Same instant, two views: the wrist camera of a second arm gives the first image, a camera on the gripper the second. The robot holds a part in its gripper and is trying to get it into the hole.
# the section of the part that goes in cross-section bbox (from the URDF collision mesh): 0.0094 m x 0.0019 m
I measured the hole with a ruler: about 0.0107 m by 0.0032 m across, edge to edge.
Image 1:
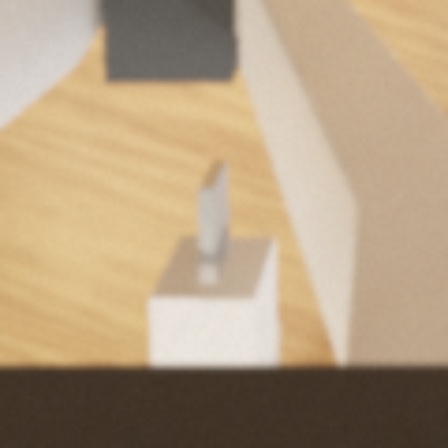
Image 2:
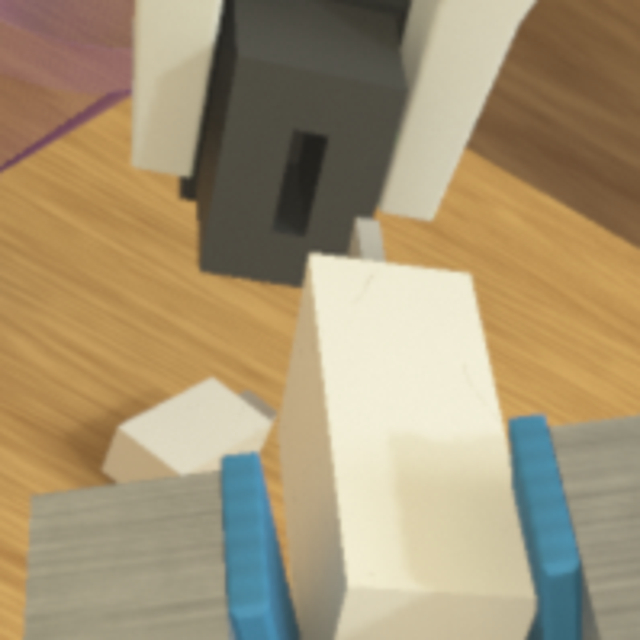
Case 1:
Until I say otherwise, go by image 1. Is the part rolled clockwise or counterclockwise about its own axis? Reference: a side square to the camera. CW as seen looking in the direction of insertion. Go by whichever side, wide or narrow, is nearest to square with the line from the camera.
counterclockwise

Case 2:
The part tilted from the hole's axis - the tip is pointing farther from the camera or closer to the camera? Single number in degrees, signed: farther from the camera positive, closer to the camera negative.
0

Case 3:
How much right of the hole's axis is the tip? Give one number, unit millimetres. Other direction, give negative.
3

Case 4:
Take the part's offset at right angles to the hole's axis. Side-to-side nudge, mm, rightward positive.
-3 mm

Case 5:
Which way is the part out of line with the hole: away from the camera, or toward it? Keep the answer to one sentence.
It is out of line toward the camera.

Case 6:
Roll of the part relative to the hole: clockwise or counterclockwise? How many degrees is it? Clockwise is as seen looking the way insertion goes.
counterclockwise, 3°
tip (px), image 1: (212, 174)
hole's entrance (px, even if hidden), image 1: (184, 54)
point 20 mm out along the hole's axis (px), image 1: (188, 209)
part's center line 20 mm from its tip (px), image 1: (217, 327)
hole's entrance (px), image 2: (299, 185)
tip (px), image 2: (357, 264)
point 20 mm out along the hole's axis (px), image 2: (313, 323)
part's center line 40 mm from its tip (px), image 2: (408, 612)
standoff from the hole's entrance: 14 mm
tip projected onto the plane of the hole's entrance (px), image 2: (344, 167)
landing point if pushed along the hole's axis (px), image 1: (210, 60)

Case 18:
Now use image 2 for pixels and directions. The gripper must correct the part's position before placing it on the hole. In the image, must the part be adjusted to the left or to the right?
To the left

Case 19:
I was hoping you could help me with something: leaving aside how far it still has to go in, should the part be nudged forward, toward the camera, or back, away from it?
back

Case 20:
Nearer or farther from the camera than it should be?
nearer
